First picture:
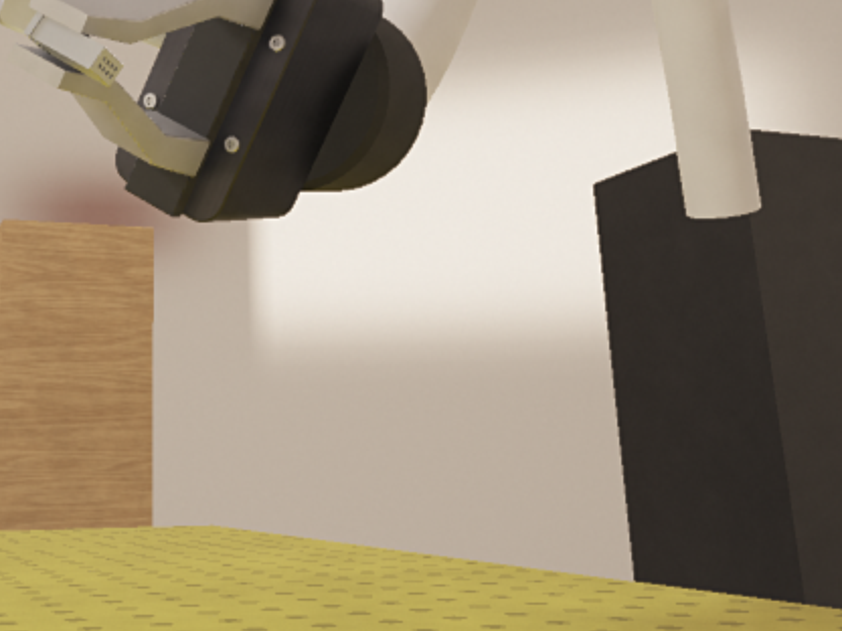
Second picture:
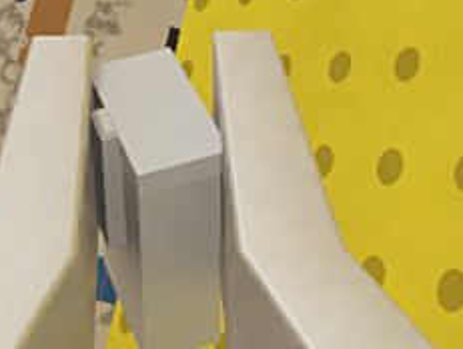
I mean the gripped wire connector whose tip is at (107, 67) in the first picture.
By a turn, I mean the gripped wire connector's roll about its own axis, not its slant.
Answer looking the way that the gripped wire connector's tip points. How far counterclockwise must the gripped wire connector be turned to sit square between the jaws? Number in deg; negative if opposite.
-19
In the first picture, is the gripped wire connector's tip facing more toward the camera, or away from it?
Toward
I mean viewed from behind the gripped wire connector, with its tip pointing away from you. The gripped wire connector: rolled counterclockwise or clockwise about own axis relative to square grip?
Counterclockwise
